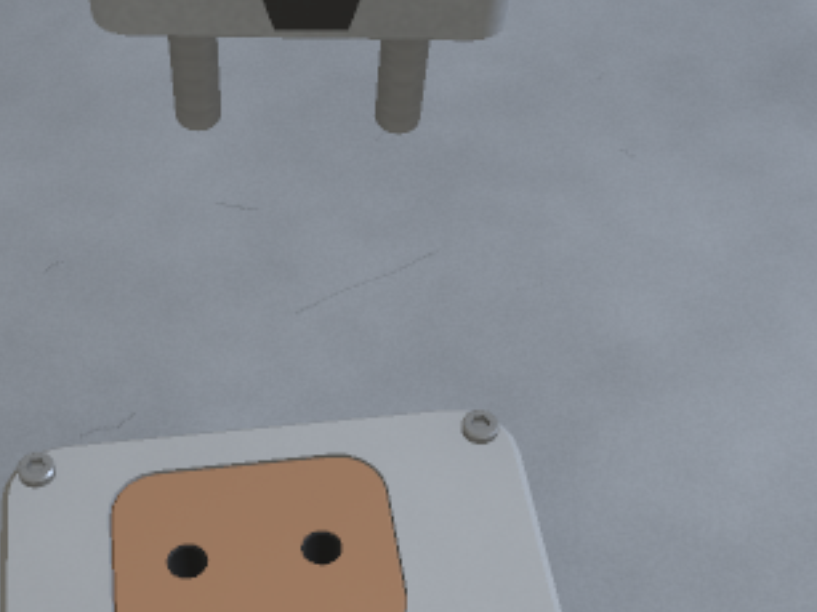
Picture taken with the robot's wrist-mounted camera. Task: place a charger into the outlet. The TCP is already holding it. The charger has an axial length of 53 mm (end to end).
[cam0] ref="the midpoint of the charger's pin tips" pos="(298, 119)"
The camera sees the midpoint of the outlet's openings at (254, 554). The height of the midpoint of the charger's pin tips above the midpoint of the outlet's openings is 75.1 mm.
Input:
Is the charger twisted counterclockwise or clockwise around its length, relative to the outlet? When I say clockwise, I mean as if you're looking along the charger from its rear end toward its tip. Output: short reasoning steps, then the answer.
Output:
Across its tip, its midline runs from (176, 117) to (418, 120)
Matched to the outlet, that would run from (176, 128) to (417, 110)
So it's rolled about 7° clockwise
So: clockwise
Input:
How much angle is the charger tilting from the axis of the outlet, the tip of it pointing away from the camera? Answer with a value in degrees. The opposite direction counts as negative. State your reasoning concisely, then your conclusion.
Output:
Tip at (298, 119)
10 mm back along its center line: (299, 38)
If it were straight, that would be at (296, 29)
The difference has a component of 8.4 px toward the camera
At about 6.92 px/mm, that's 8.4 / 6.92 = 1.2 mm
Its rear end leans asin(1.2 / 10) = 7° that way, so its tip points away from the camera
So: 7
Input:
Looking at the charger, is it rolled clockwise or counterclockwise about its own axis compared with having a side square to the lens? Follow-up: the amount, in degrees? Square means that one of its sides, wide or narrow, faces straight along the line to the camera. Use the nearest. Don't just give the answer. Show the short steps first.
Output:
Across its tip, its midline runs from (176, 117) to (418, 120)
Square to the camera, that would run from (176, 116) to (418, 121)
So it's rolled about 0°
So: 0 deg
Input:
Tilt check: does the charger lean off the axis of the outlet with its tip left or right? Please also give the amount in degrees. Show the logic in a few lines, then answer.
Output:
Tip at (298, 119)
10 mm back along its center line: (299, 38)
If it were straight, that would be at (296, 29)
The difference has a component of 2.0 px right
At about 11.17 px/mm, that's 2.0 / 11.17 = 0.2 mm
Its rear end leans asin(0.2 / 10) = 1° that way, so its tip points left
So: left, 1 deg
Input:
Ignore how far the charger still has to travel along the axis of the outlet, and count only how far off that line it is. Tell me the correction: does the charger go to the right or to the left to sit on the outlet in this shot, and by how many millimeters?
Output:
To the left, 7.1 millimeters
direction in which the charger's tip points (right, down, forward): [-0.02, 0.47, 0.88]
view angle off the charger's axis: 44 deg
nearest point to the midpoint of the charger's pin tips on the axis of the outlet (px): (224, 125)
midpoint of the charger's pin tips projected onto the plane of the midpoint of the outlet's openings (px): (304, 549)
